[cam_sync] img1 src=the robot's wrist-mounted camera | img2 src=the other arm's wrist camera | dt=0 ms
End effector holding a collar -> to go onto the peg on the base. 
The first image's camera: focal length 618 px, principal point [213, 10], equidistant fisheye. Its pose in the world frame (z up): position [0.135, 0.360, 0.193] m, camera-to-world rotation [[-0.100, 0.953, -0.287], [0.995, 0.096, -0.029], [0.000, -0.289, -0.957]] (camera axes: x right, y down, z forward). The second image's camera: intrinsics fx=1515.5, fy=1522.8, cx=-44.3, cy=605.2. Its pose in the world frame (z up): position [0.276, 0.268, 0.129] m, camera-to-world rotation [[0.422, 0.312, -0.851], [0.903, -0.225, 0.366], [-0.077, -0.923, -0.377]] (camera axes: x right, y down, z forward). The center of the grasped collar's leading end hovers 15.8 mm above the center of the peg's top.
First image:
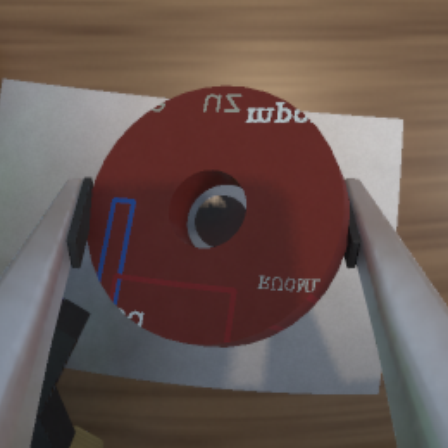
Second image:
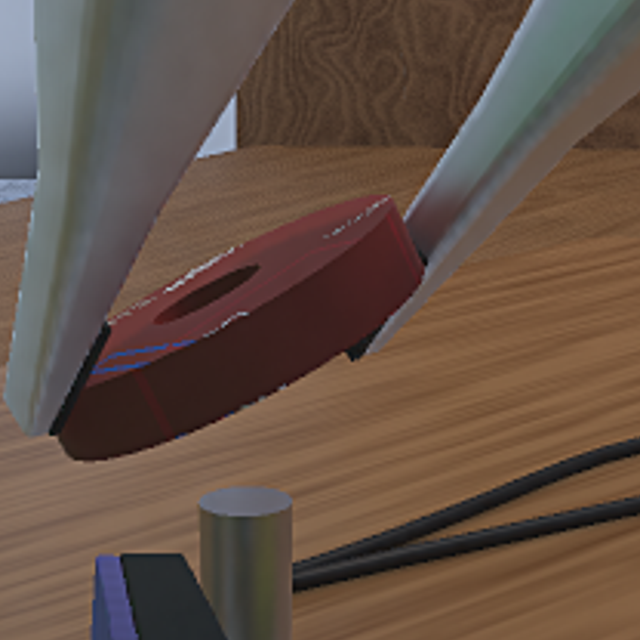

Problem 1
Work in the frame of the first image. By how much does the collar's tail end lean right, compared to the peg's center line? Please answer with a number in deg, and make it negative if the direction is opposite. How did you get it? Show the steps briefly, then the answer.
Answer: Leading end at [223, 221]
10 mm back along its center line: [202, 205]
If it were straight, that would be at [224, 224]
The difference has a component of 21.2 px left
At about 6.6 px/mm, that's 21.2 / 6.6 = 3.2 mm
Its tail end leans asin(3.2 / 10) = 19° that way, so its leading end points right
So: -19
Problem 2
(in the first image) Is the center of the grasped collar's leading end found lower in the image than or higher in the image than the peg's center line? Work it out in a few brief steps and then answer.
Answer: Leading end at [223, 221], peg at [222, 222]
Gap along the axis ≈ 15.8 mm
Pushed straight on, it lands at [221, 217]
Its miss has a component of 4.8 px up in the image
Scale that way ≈ 5.13 px/mm
Offset = 4.8 / 5.13 = 0.9 mm
So: Higher
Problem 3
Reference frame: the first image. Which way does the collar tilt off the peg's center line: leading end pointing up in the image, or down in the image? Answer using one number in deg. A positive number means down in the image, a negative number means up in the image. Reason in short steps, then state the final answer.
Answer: Leading end at [223, 221]
10 mm back along its center line: [202, 205]
If it were straight, that would be at [224, 224]
The difference has a component of 18.5 px up in the image
At about 6.51 px/mm, that's 18.5 / 6.51 = 2.8 mm
Its tail end leans asin(2.8 / 10) = 16° that way, so its leading end points down in the image
So: +16
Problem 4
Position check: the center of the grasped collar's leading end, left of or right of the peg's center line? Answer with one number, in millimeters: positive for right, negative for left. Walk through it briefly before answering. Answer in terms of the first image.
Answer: Leading end at [223, 221], peg at [222, 222]
Gap along the axis ≈ 15.8 mm
Pushed straight on, it lands at [221, 217]
Its miss has a component of 0.2 px left
Scale that way ≈ 5.22 px/mm
Offset = 0.2 / 5.22 = 0.0 mm
So: 0.0
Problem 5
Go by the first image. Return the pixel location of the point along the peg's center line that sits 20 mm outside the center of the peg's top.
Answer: [223, 227]
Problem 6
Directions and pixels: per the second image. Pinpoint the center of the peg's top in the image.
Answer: [245, 501]
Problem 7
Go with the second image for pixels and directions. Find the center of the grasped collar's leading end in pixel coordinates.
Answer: [238, 361]
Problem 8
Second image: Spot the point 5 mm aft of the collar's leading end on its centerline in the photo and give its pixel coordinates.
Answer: [218, 320]
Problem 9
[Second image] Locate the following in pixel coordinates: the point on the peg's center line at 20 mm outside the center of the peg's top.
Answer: [244, 324]
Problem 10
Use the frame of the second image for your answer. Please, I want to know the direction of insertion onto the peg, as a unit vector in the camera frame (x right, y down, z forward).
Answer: [0.08, 0.92, 0.38]
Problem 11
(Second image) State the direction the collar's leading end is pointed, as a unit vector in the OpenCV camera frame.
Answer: [0.49, 0.83, 0.25]
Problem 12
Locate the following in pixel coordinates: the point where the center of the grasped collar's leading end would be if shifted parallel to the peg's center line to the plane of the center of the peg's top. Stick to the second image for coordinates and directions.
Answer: [239, 499]
